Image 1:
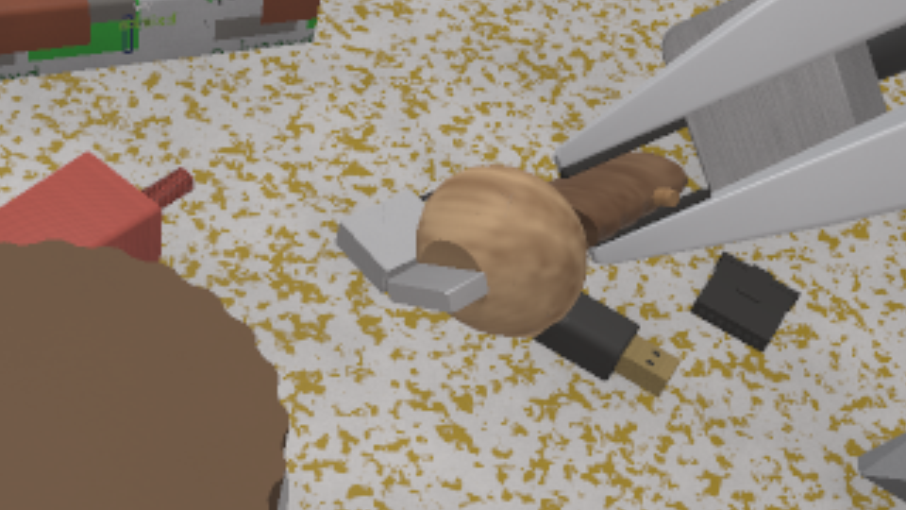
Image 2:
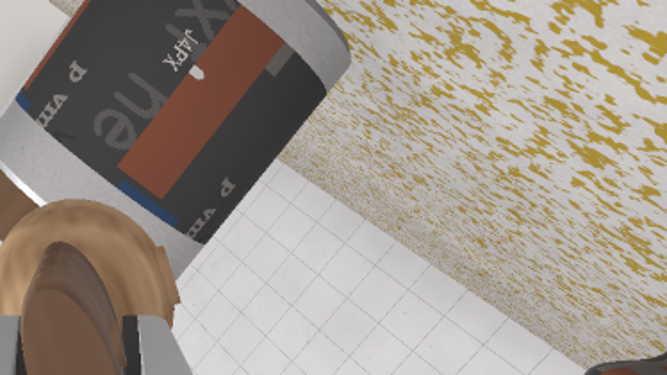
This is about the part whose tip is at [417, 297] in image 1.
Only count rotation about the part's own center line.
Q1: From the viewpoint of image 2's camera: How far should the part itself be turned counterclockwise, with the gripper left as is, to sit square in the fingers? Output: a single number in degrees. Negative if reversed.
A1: -18
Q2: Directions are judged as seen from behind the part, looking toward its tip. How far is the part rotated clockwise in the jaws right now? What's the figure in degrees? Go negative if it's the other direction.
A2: -18
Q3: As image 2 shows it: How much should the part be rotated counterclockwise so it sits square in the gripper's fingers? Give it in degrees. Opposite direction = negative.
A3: -18
